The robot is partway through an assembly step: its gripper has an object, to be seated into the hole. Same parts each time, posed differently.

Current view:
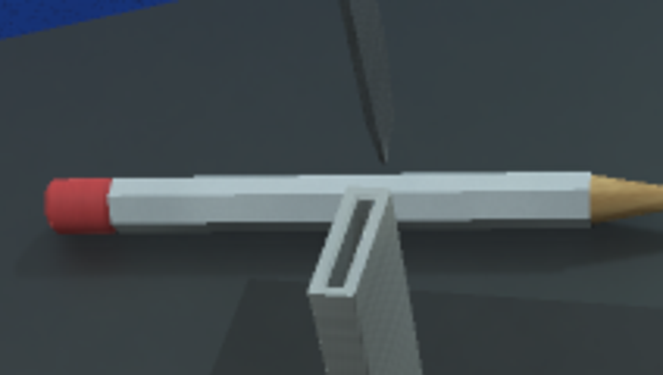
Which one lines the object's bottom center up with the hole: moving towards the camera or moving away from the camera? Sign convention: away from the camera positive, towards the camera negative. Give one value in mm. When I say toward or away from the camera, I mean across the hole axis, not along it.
-2.2
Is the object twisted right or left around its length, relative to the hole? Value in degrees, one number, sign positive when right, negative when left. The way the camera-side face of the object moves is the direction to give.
9.2
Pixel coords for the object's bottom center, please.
[387, 139]

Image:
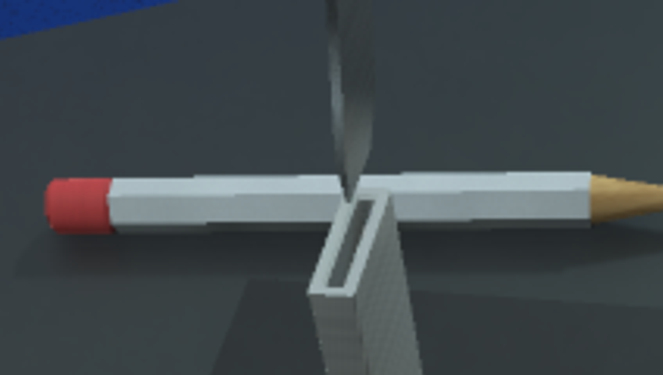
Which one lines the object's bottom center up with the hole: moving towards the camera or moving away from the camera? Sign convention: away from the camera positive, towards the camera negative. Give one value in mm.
1.2
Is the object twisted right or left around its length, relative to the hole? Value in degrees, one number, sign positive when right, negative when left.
0.8
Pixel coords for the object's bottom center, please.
[358, 175]

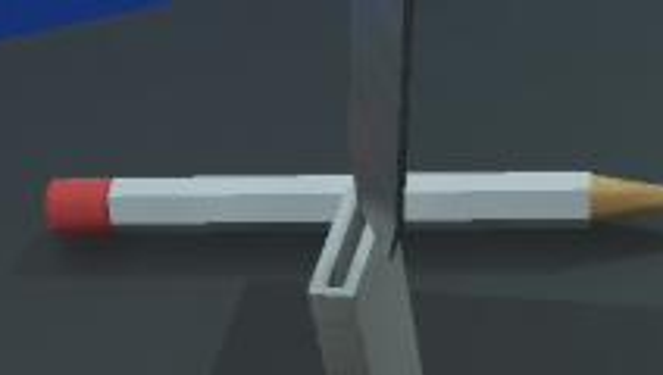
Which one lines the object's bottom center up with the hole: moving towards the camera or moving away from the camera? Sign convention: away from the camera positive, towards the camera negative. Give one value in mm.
2.7
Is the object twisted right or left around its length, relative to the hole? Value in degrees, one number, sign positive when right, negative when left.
34.8
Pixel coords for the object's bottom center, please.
[374, 231]
